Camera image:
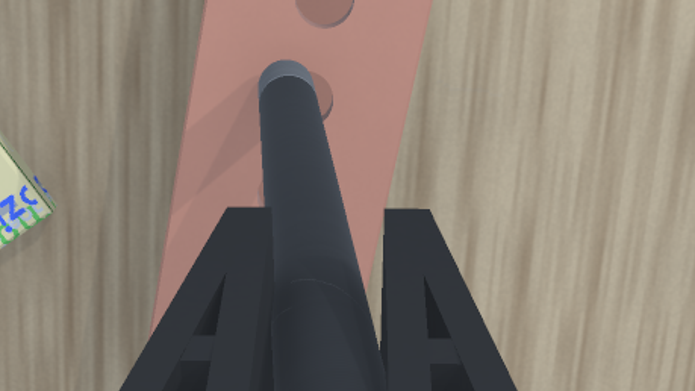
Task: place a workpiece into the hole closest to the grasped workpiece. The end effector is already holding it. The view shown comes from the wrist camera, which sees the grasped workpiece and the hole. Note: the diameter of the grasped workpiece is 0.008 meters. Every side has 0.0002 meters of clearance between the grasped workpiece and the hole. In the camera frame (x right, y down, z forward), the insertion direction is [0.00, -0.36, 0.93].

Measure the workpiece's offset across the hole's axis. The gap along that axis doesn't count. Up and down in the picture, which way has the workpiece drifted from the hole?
Up
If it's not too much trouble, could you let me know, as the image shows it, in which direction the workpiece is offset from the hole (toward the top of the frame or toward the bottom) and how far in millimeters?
Toward the top of the frame, 2.2 mm
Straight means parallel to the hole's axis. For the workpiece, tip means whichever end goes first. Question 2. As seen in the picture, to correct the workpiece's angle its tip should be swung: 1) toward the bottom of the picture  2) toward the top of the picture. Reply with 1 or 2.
1
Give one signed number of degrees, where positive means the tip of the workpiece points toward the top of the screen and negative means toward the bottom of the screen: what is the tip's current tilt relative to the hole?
2
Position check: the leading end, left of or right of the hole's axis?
left
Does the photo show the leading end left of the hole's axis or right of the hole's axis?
left
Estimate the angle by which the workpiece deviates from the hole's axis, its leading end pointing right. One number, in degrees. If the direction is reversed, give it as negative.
-3
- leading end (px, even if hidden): (285, 86)
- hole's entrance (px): (304, 99)
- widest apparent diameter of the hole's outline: 58 px
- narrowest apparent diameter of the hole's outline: 57 px
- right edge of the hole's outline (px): (333, 99)
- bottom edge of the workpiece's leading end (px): (285, 107)
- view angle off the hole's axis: 10°
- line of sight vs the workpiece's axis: 12°
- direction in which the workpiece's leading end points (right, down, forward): [-0.05, -0.39, 0.92]
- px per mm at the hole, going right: 6.9
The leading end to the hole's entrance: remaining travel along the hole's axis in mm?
Unclear when looking along the axis: probably 0 to 16 mm. A look from the side would settle it.
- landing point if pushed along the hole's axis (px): (285, 84)
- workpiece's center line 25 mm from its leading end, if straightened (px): (282, 119)
